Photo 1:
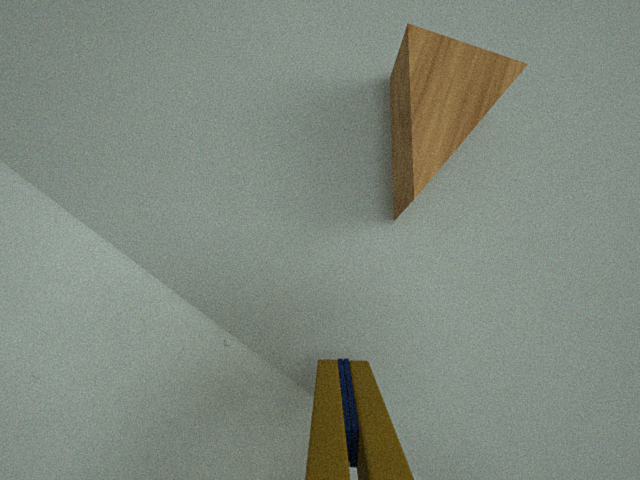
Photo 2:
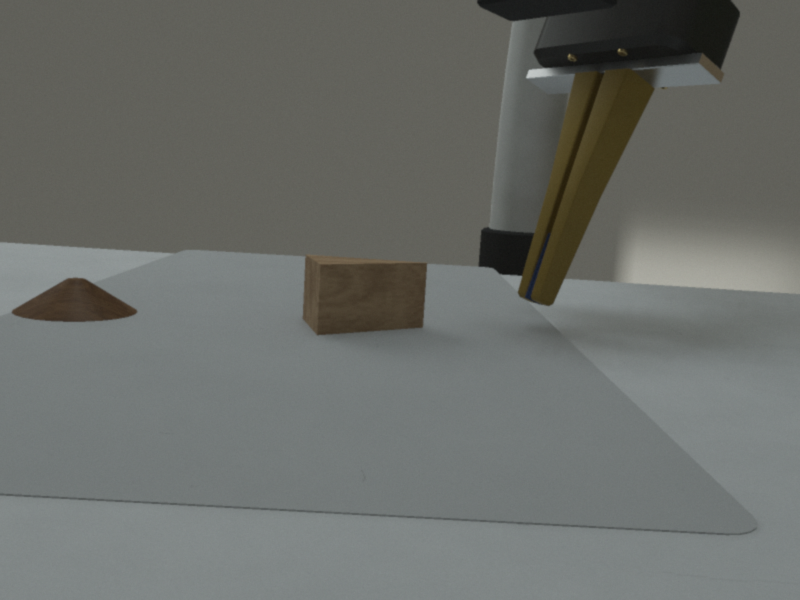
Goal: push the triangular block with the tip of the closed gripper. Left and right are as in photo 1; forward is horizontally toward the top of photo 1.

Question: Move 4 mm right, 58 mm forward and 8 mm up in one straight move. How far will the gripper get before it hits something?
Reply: All the way

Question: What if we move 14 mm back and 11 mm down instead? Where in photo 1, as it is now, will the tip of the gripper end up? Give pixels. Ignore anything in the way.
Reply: (340, 410)
